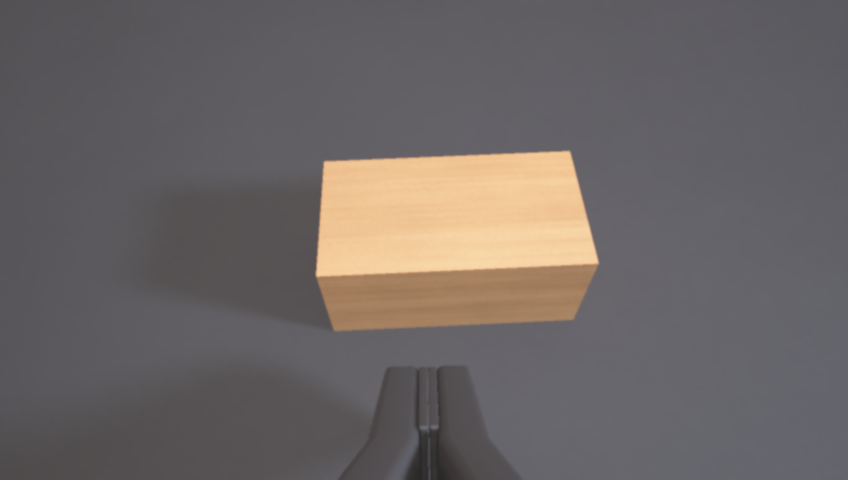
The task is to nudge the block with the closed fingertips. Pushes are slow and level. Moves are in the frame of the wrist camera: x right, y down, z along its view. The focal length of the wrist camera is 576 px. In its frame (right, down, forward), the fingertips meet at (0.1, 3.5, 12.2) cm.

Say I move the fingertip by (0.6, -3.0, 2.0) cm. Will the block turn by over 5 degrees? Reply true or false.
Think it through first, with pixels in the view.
The push goes from (428, 404) to (451, 260).
In the view, it goes mostly up.
The center of mass is at (450, 242).
The push's line passes through the center of mass.
Pushing up, through the center of mass, slides it with almost no turn.
Answer: false
